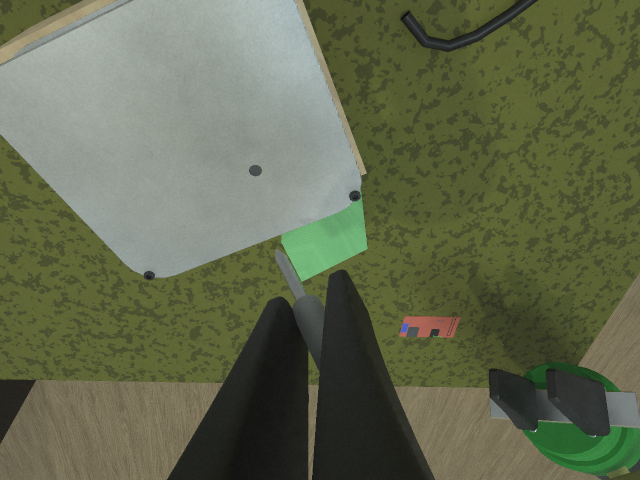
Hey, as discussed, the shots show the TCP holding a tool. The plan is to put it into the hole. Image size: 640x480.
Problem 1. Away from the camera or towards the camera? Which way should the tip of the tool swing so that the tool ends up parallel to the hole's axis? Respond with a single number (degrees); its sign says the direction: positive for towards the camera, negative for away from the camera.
9
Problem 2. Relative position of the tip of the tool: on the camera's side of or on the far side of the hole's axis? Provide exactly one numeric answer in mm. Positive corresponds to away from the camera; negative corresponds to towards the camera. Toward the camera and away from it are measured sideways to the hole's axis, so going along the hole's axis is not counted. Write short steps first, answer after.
Tip at (276, 249), hole at (255, 170)
Gap along the axis ≈ 29.8 mm
Pushed straight in, it lands at (273, 201)
Its miss has a component of 31.5 px away from the camera
Scale that way ≈ 2.21 px/mm
Offset = 31.5 / 2.21 = 14.3 mm
Final answer: 14.3
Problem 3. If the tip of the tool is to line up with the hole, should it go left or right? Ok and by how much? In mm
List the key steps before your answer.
Tip at (276, 249), hole at (255, 170)
Gap along the axis ≈ 29.8 mm
Pushed straight in, it lands at (273, 201)
Its miss has a component of 17.1 px right
Scale that way ≈ 2.6 px/mm
Offset = 17.1 / 2.6 = 6.6 mm
Final answer: 6.6 mm left
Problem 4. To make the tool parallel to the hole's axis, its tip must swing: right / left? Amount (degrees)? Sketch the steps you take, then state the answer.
Tip at (276, 249)
30 mm back along its center line: (303, 300)
If it were straight, that would be at (280, 315)
The difference has a component of 22.8 px right
At about 3.43 px/mm, that's 22.8 / 3.43 = 6.6 mm
Its back end leans asin(6.6 / 30) = 13° that way, so its tip points left
Final answer: 13 deg right
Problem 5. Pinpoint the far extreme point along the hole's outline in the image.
(255, 176)
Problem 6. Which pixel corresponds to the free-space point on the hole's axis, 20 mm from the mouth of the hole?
(255, 200)
